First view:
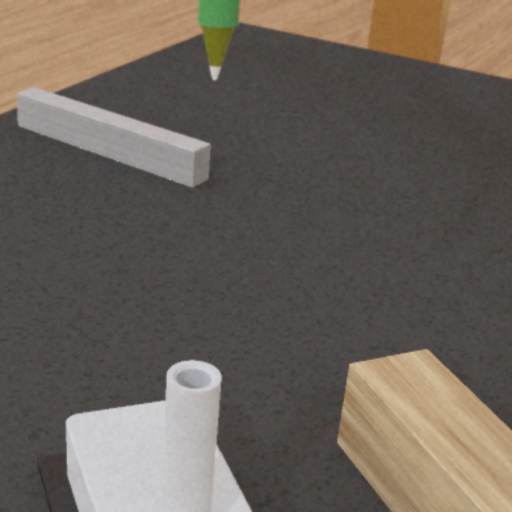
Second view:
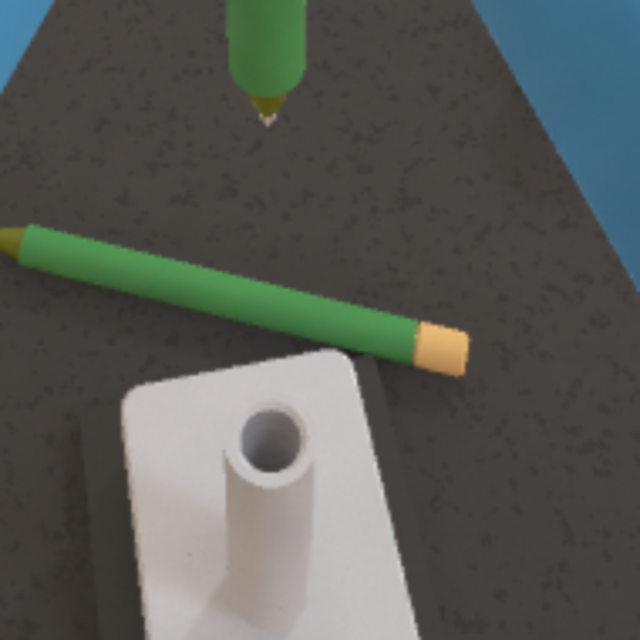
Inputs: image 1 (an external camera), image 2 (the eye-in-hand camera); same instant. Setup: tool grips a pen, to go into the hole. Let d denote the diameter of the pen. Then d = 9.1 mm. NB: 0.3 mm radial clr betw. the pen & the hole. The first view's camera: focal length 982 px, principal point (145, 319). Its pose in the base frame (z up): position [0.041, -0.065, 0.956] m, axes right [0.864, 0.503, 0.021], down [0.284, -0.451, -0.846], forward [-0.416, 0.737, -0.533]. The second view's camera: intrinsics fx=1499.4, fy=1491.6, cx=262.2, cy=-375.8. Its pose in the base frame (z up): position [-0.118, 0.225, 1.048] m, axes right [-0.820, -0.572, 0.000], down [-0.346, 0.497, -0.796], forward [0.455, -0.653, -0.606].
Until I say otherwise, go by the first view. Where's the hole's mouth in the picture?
(194, 376)

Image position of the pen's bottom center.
(214, 79)

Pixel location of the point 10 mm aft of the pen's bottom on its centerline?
(217, 34)

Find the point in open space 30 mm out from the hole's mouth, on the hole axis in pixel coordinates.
(199, 281)

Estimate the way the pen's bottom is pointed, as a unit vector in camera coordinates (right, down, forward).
[-0.02, 0.87, 0.50]

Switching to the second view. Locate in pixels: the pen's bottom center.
(267, 121)

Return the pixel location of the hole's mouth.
(270, 437)

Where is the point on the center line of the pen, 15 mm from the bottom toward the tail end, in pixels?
(266, 52)

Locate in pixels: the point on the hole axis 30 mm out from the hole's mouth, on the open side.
(271, 343)

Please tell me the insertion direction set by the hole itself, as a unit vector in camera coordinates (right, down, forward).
[0.00, 0.80, 0.61]

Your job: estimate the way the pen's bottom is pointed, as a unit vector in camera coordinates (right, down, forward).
[0.01, 0.77, 0.64]

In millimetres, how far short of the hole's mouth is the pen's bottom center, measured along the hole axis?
83.7 mm

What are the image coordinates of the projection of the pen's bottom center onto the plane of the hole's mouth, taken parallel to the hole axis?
(266, 431)

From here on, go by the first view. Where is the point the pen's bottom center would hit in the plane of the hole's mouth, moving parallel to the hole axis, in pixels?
(196, 377)

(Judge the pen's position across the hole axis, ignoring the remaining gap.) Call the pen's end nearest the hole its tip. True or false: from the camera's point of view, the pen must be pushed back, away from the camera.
True

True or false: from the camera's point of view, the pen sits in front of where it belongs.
True

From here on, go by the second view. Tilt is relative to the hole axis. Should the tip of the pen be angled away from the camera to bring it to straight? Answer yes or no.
no

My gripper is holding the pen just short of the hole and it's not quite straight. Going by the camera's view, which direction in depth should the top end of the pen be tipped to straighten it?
Away from the camera
